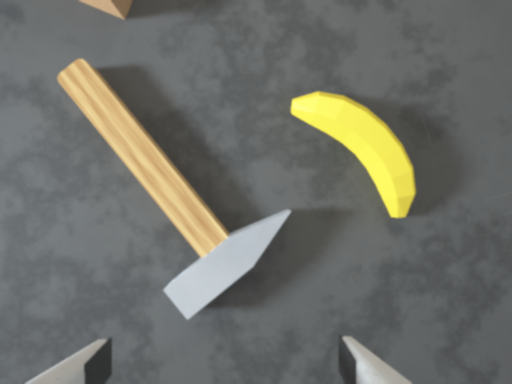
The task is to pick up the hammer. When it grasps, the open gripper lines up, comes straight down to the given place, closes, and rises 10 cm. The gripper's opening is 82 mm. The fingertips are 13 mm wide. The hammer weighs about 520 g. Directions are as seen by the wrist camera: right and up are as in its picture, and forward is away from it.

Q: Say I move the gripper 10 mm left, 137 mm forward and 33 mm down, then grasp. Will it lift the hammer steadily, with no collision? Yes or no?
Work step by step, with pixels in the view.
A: Open fingertips: [172, 317] and [283, 315]
Their height above the table: 15 mm
Way in: clear.
The fingers overlap it by 12 mm from their tips.
They meet a corner or a slope.
That's too steep for friction to hold.
Answer: No

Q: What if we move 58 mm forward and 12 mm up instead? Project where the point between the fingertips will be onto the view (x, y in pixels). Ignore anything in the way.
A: [235, 281]

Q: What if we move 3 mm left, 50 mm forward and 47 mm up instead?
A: [228, 216]

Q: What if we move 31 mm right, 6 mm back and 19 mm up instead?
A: [313, 306]
